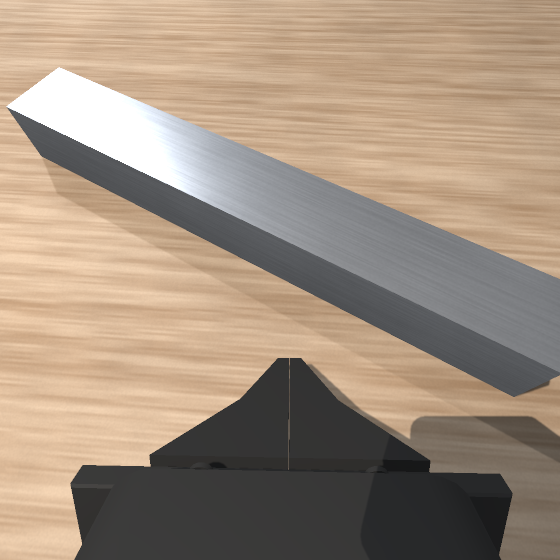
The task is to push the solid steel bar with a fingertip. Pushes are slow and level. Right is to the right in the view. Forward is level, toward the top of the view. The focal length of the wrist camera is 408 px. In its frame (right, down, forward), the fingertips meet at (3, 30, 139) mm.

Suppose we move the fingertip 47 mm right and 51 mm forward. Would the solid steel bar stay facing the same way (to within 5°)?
No.

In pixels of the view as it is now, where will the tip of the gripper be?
(404, 243)

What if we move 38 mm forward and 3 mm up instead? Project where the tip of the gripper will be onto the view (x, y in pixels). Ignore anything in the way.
(288, 268)

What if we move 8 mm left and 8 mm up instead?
(266, 361)

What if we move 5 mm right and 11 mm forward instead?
(303, 338)

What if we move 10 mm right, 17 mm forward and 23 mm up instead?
(322, 295)
